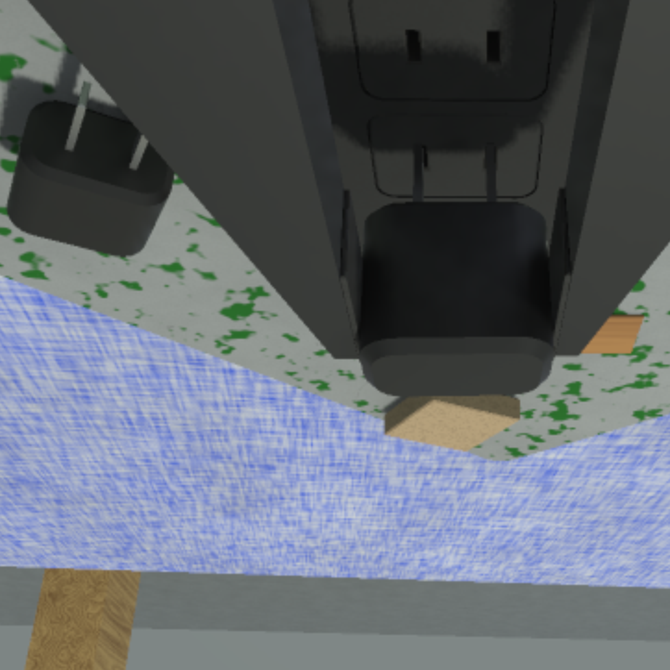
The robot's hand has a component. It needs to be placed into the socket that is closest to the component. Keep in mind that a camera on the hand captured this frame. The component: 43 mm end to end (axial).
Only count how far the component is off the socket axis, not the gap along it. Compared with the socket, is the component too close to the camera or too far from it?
Too close
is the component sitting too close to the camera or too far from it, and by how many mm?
too close to the camera, 5.9 mm
